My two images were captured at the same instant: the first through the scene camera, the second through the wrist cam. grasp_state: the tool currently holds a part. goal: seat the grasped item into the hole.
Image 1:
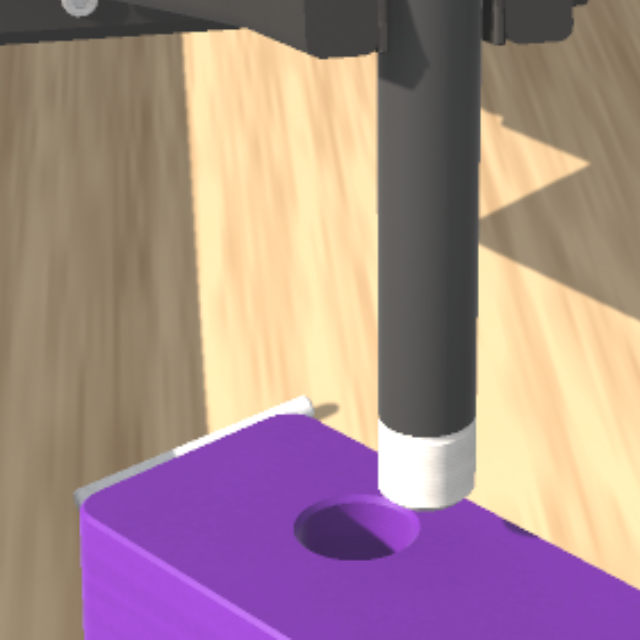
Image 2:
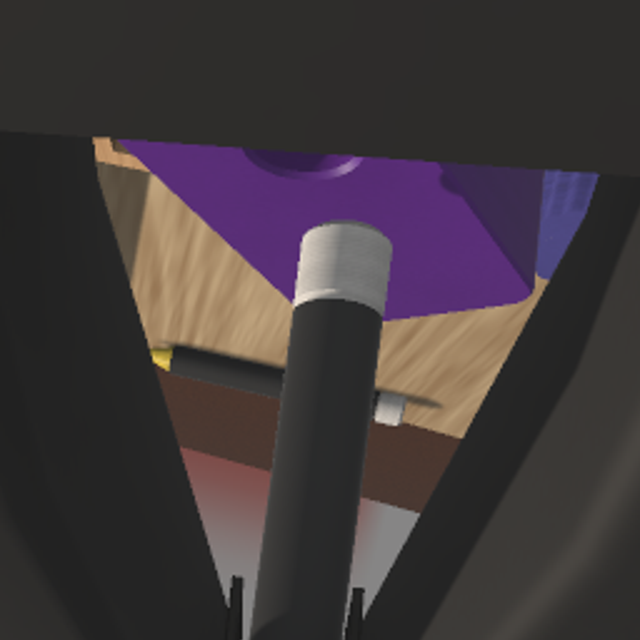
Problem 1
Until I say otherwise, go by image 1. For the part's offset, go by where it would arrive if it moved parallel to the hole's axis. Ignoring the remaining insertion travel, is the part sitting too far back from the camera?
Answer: No.
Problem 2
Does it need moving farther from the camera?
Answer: Yes.
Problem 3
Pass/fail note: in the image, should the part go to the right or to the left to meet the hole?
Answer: To the left
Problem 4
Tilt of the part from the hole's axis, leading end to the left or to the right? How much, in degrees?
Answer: 1 degree right
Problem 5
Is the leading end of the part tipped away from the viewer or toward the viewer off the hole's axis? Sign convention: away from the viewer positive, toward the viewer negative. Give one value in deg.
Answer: 2
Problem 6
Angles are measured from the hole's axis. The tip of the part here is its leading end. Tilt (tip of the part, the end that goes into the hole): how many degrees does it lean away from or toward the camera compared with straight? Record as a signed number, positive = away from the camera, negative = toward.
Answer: 2°
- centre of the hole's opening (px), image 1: (357, 526)
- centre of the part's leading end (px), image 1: (427, 490)
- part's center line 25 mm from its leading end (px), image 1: (428, 277)
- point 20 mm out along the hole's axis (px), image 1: (359, 360)
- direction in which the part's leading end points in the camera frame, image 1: [-0.05, 0.92, 0.38]
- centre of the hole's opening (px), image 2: (303, 148)
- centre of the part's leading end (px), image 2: (348, 236)
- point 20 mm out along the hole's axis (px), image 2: (283, 323)
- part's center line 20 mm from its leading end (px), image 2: (325, 409)
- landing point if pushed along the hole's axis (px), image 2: (354, 179)
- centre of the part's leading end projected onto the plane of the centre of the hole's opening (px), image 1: (425, 546)
